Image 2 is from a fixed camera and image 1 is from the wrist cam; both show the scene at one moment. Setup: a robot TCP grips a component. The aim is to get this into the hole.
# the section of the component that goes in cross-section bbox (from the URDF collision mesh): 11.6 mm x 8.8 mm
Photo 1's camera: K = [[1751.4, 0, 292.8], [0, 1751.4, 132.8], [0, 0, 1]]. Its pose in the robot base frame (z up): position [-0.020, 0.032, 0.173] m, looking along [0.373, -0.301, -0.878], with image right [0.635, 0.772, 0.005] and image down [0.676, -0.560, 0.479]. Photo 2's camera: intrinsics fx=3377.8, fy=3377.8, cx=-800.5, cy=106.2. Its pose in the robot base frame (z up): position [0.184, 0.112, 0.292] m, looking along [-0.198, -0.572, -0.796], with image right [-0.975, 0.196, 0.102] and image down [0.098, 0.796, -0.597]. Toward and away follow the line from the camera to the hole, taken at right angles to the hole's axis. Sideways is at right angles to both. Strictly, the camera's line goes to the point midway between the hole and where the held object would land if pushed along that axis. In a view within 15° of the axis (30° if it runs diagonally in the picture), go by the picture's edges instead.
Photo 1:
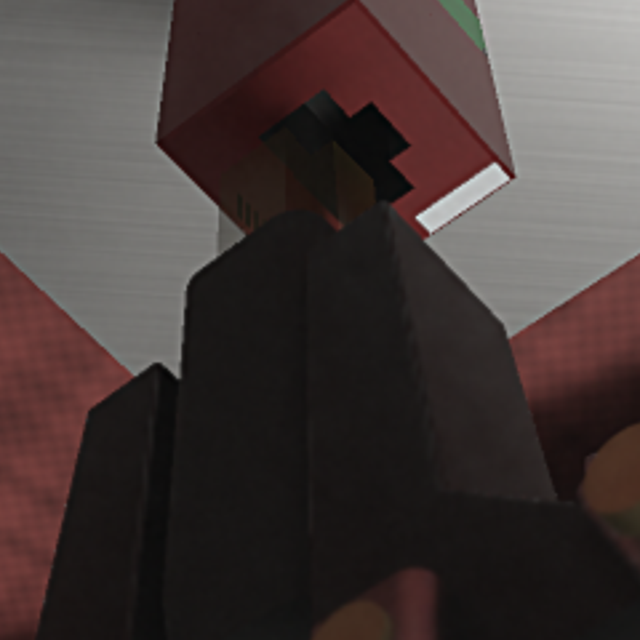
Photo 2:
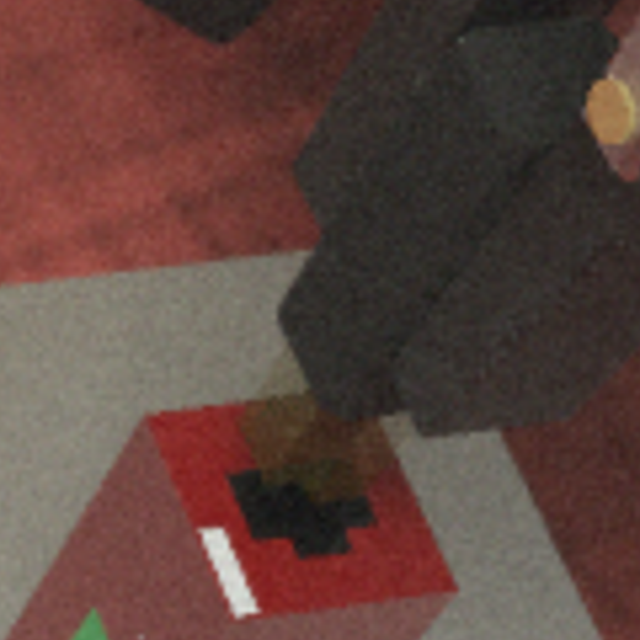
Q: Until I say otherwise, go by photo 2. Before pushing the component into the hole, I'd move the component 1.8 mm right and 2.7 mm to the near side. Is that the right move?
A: Yes. It's already straight, so go ahead.
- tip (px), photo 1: (300, 197)
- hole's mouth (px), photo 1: (336, 162)
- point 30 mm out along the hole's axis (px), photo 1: (349, 386)
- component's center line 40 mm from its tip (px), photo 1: (309, 546)
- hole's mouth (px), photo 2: (301, 498)
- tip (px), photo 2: (312, 446)
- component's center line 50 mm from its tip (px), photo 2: (546, 96)
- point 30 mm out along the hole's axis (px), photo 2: (438, 307)
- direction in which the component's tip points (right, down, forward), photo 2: [-0.09, 0.60, 0.80]
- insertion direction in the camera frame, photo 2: [-0.10, 0.60, 0.80]
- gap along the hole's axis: 3.4 mm
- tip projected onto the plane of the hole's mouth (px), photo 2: (298, 466)
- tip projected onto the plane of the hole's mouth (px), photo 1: (299, 175)
